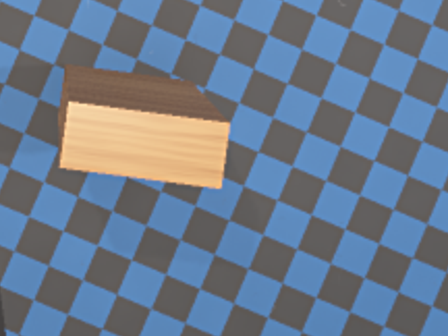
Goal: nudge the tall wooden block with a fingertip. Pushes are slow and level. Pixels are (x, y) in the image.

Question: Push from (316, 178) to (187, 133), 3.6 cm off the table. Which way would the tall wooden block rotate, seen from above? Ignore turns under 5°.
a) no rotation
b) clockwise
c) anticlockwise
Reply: a
